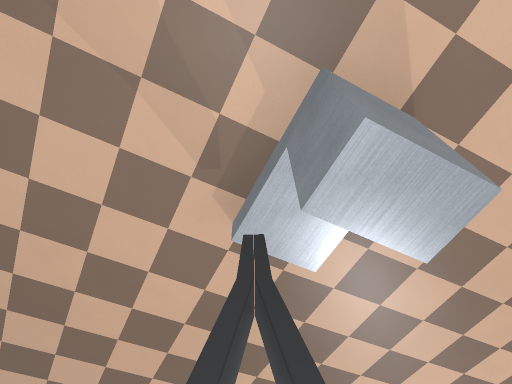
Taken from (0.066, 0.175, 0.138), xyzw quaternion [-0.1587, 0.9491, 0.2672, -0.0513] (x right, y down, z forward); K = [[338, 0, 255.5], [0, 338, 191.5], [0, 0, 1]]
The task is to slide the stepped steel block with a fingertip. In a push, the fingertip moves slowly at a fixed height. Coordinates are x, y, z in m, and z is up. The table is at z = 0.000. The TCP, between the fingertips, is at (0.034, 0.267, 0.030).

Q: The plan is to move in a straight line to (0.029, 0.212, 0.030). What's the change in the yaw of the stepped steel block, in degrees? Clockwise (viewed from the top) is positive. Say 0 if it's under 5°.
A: 33

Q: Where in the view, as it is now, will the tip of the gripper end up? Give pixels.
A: (319, 142)

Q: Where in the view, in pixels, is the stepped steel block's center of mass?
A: (344, 174)
